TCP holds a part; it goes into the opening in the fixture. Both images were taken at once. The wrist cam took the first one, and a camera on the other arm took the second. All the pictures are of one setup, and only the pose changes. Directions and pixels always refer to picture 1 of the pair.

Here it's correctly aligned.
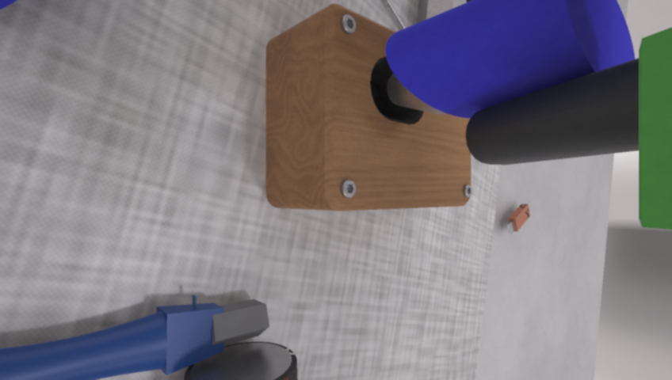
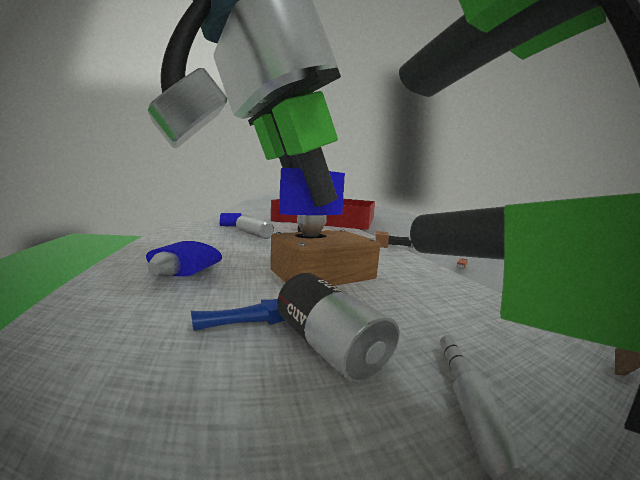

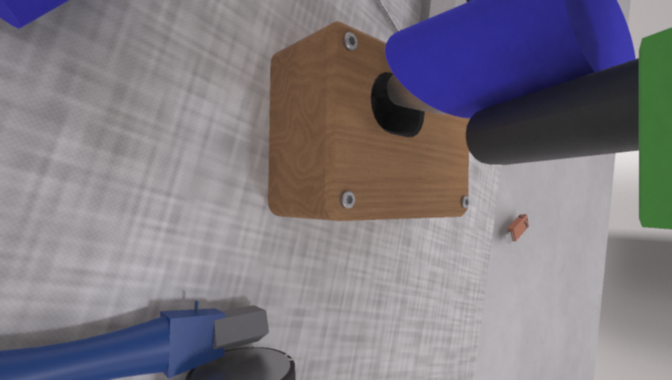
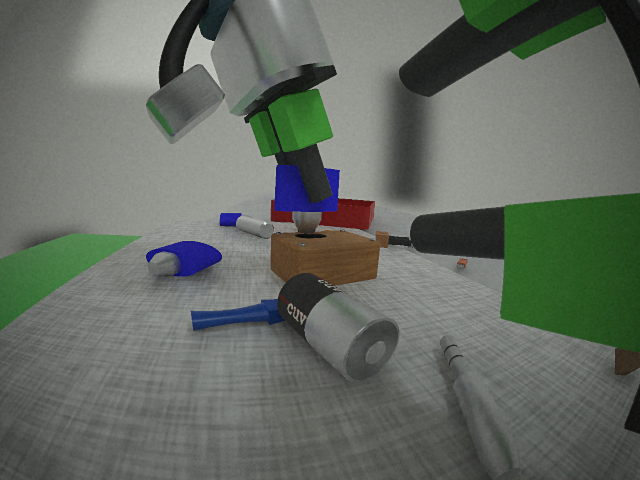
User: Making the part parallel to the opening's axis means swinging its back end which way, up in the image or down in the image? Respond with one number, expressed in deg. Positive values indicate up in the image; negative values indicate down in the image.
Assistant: 0
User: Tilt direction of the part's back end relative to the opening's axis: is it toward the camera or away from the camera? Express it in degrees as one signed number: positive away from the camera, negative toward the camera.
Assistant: 0

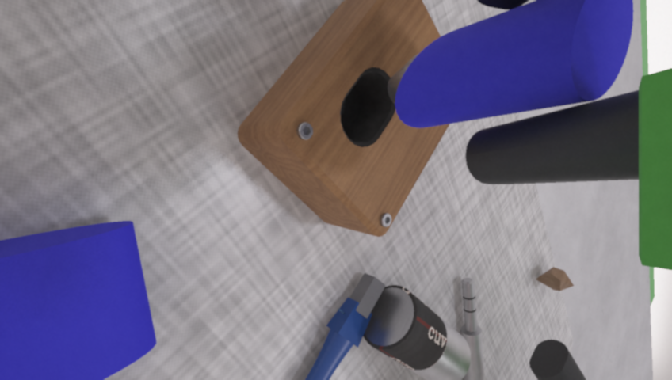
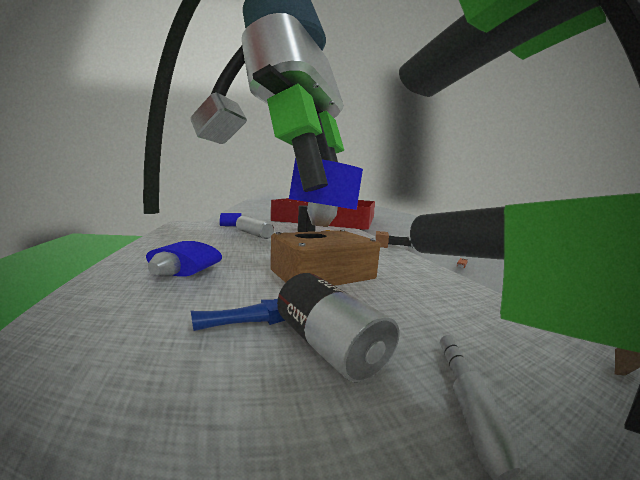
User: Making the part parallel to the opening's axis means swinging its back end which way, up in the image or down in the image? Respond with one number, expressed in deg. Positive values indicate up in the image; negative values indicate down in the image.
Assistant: -4
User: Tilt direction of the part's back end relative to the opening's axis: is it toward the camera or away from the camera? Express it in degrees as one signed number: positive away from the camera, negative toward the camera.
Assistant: +5
